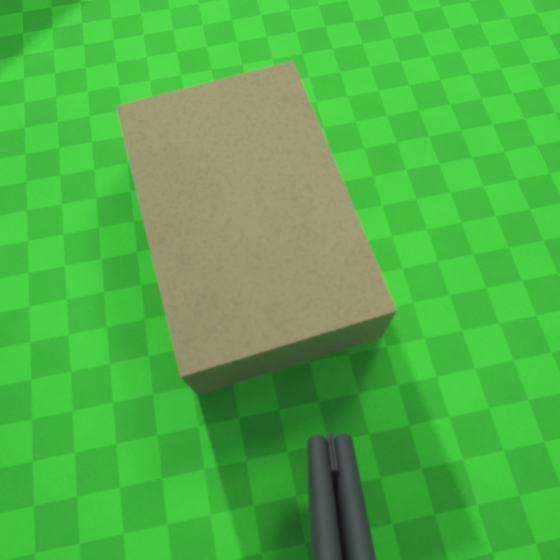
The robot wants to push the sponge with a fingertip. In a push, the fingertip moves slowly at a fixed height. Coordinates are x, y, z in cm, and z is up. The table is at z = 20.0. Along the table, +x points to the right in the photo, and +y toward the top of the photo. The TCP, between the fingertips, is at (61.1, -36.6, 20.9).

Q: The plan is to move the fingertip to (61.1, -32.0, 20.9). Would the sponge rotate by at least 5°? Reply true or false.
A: true
